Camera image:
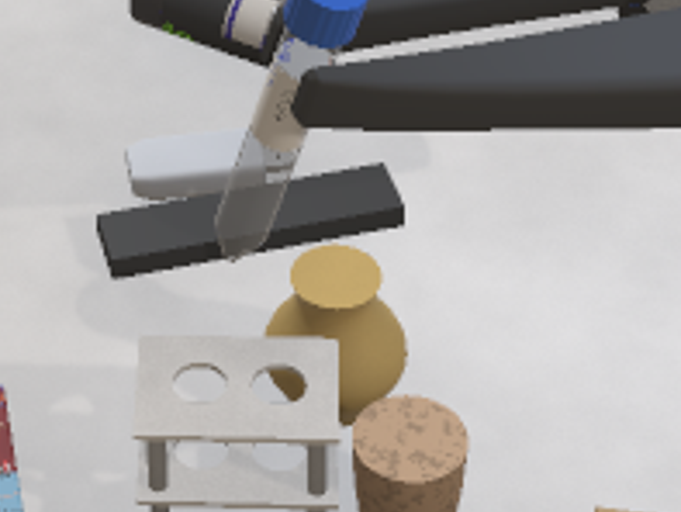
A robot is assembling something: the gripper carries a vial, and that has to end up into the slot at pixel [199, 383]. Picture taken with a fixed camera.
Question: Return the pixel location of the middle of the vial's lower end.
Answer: (229, 257)
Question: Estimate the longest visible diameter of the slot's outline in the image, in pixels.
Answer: 55 px
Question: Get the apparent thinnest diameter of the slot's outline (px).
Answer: 40 px
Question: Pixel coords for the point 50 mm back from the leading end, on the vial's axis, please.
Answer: (279, 127)
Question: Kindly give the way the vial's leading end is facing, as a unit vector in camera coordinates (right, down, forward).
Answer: [-0.18, 0.71, 0.68]
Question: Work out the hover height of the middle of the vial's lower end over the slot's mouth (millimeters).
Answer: 34 mm
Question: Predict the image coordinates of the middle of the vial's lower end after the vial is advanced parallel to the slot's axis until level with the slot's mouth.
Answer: (231, 355)
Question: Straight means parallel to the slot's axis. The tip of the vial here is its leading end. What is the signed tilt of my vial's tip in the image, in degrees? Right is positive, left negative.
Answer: -13.9°
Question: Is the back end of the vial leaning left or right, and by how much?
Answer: Right, 13.9°
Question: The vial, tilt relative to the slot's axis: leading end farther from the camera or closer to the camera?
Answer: Farther
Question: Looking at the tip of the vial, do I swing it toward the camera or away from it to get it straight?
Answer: Toward
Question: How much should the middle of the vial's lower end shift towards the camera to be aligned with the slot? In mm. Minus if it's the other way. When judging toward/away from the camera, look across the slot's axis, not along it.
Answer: 10
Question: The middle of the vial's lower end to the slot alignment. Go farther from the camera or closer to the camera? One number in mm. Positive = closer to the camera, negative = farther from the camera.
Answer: 10
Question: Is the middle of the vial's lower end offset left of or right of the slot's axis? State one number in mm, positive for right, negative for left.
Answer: 8
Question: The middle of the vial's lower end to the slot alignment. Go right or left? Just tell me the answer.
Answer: Left
